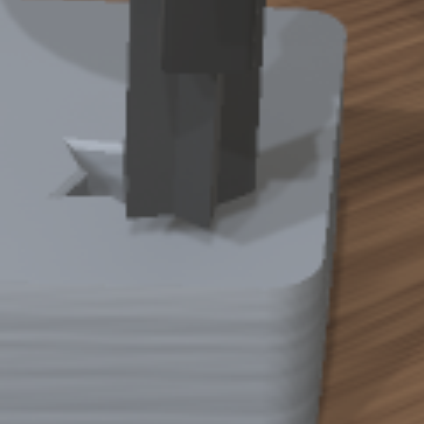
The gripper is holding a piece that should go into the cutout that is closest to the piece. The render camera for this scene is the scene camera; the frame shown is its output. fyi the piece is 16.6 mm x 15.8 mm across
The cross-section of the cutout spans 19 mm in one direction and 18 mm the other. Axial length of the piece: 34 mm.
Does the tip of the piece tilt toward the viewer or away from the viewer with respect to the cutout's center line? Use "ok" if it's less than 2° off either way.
ok
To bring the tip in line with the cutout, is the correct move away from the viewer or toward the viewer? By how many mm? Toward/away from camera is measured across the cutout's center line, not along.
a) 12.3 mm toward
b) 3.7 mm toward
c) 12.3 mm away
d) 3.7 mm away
c
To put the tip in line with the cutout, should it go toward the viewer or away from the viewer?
away
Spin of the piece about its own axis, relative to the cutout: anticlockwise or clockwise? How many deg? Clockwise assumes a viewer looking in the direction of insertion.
8.0° anticlockwise
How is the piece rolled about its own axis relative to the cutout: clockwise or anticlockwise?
anticlockwise
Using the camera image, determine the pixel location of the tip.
(183, 194)
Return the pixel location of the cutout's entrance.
(131, 169)
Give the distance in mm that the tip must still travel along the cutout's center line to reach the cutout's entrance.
4.3 mm
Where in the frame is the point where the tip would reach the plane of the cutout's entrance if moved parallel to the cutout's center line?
(182, 222)
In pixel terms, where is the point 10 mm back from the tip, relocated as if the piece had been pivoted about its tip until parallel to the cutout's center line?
(185, 127)
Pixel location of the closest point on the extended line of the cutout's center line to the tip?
(132, 141)
